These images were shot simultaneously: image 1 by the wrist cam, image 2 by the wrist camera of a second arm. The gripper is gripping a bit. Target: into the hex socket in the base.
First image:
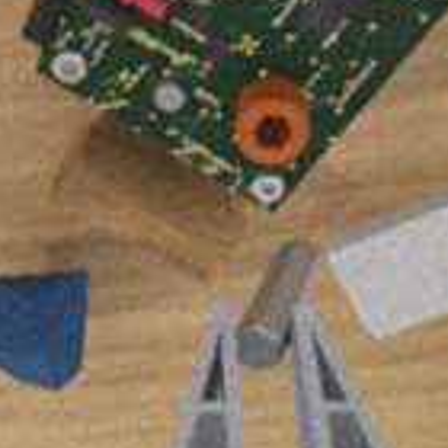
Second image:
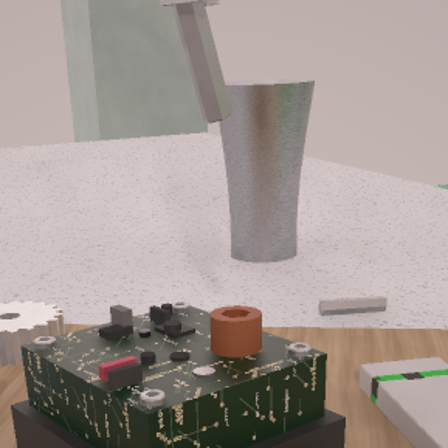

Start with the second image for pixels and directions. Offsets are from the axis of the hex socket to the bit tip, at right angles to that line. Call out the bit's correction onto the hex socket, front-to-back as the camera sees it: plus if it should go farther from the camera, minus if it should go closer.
-4 mm
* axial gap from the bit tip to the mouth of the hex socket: 5.1 cm
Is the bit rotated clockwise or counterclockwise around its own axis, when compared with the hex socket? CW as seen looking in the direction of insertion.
clockwise
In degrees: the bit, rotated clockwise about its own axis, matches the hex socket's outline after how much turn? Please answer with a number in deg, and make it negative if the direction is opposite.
-23
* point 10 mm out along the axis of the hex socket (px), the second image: (235, 278)
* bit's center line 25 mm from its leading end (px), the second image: (190, 14)
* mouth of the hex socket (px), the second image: (235, 313)
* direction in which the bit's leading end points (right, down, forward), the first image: [0.28, -0.45, 0.85]
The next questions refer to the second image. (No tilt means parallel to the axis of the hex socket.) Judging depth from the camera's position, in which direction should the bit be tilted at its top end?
Away from the camera's position
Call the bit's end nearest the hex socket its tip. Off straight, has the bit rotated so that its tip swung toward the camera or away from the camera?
Away from the camera
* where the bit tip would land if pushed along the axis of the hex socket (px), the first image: (288, 112)
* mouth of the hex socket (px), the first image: (272, 132)
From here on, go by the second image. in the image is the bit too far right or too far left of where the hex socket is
too far left
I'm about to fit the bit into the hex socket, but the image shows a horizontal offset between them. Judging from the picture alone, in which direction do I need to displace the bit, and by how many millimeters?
Right, 4 mm.
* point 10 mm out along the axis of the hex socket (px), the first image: (274, 157)
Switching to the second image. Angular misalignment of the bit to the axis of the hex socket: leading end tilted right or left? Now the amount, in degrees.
right, 14°
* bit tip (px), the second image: (218, 117)
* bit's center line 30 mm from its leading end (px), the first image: (262, 338)
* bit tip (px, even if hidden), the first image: (300, 257)
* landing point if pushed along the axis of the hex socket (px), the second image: (223, 309)
